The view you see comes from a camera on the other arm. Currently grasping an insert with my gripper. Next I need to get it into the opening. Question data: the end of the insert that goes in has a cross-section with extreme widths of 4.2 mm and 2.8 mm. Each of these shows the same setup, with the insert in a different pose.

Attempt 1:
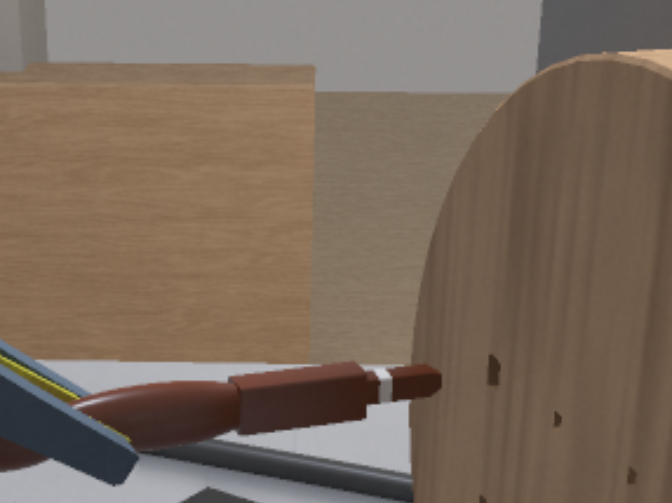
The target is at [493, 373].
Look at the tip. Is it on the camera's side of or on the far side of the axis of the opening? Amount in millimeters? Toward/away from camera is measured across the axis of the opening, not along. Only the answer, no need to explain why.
0 mm
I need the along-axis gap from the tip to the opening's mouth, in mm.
8

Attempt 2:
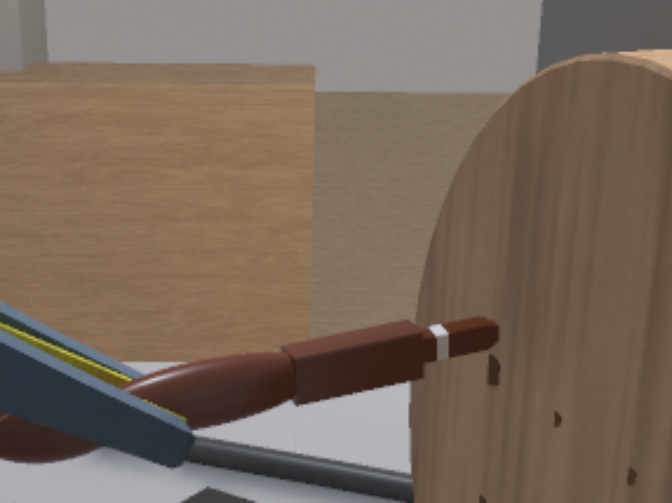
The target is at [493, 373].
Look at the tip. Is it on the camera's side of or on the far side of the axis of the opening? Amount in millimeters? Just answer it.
7 mm to the camera's side
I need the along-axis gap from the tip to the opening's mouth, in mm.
2

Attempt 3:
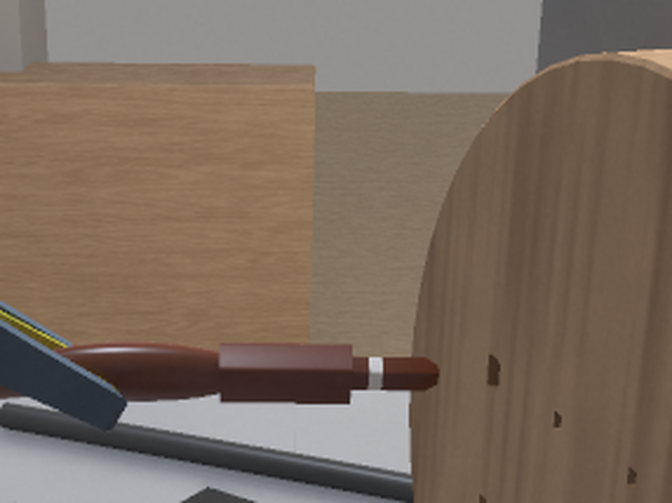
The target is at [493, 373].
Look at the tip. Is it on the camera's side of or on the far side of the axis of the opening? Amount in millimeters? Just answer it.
2 mm to the camera's side
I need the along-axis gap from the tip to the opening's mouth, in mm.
9

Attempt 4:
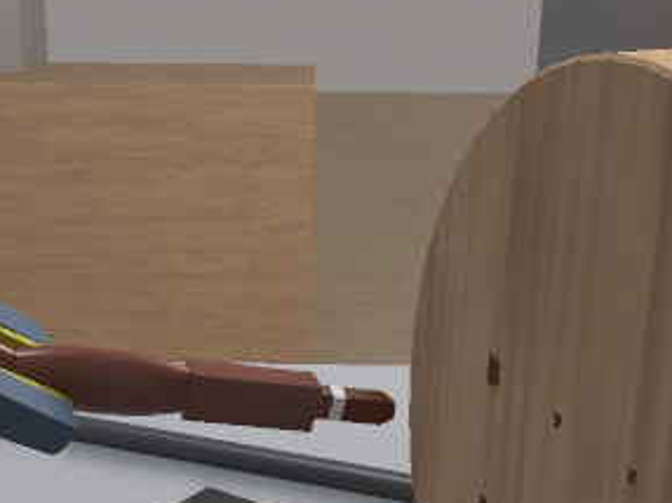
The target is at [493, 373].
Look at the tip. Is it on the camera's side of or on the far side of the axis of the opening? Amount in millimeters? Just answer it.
1 mm to the far side
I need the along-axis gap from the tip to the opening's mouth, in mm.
15

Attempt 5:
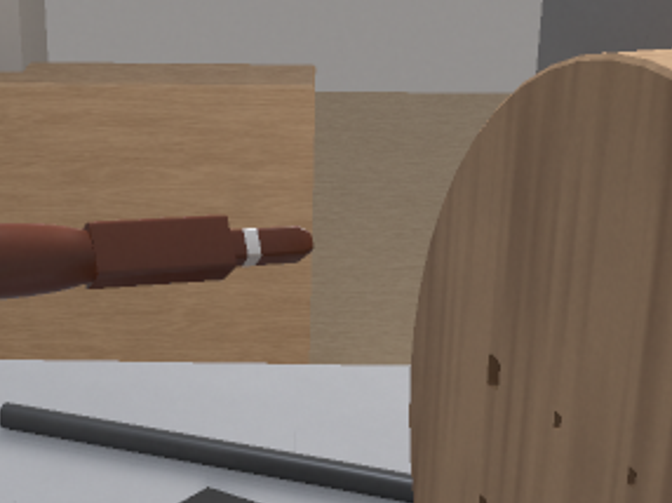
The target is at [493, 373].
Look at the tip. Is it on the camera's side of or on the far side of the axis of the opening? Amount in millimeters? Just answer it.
9 mm to the camera's side
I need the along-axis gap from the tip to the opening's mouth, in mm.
27
